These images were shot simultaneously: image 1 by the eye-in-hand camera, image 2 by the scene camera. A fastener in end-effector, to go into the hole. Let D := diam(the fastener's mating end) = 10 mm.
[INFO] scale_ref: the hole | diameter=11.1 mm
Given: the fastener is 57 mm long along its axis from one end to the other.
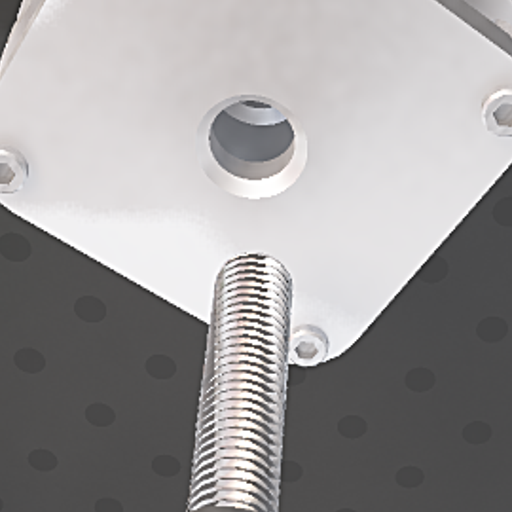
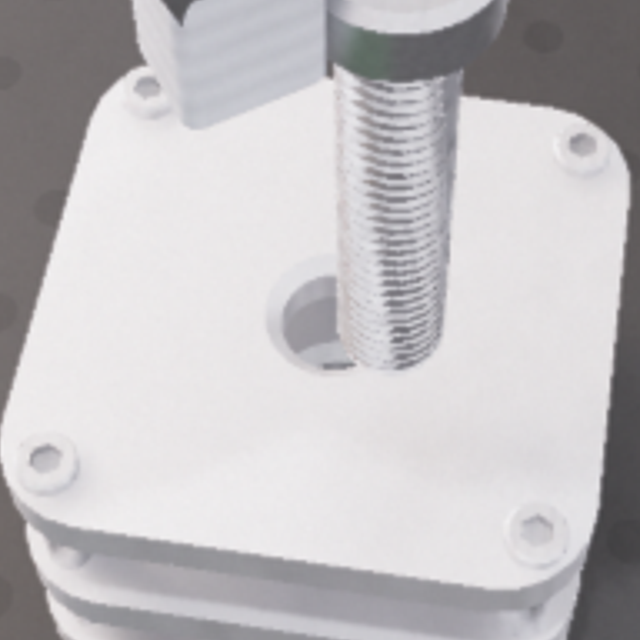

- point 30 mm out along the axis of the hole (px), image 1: (236, 281)
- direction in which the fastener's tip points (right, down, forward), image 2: [-0.02, 0.58, 0.81]
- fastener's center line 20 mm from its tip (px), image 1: (244, 380)
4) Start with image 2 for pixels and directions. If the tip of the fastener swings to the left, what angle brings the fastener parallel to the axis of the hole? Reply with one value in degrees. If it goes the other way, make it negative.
0
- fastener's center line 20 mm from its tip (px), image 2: (394, 217)
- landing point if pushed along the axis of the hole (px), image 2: (389, 399)
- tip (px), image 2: (391, 331)
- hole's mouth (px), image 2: (335, 313)
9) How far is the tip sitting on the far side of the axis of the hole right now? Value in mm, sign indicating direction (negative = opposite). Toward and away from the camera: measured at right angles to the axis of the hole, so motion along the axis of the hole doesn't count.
-9.7
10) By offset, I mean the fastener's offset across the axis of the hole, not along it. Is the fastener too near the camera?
Yes
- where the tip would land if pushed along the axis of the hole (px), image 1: (259, 223)
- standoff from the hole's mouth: 13.9 mm
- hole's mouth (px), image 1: (251, 147)
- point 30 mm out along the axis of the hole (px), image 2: (332, 148)
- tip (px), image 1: (254, 283)
